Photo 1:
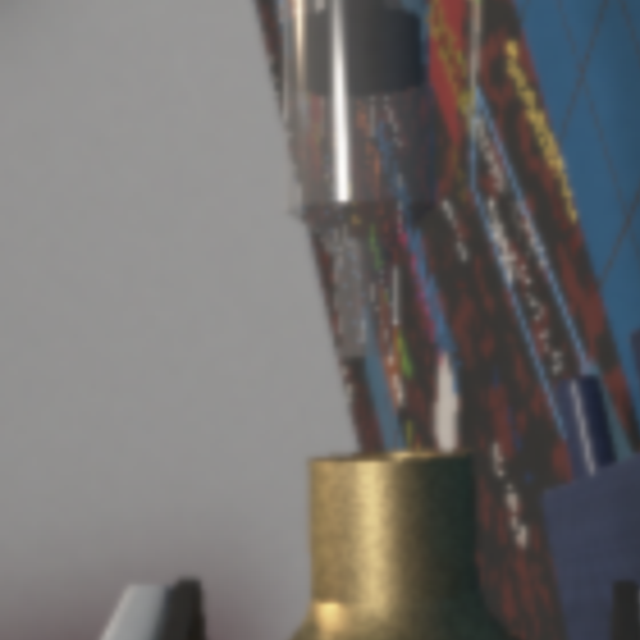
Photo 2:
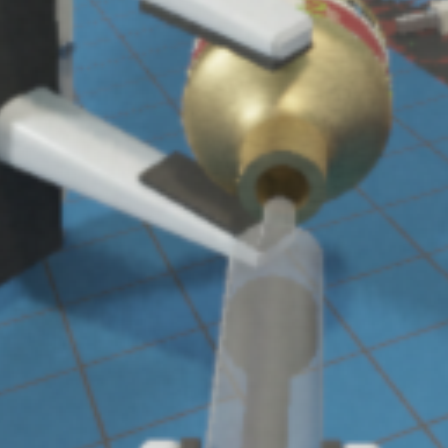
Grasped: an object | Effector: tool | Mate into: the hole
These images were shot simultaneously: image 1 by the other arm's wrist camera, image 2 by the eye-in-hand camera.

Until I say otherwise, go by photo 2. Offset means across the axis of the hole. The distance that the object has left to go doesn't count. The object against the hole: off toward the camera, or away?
toward the camera
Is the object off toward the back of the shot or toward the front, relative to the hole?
Toward the front
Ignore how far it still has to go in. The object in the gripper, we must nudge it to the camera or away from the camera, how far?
Away from the camera, 1.7 mm.
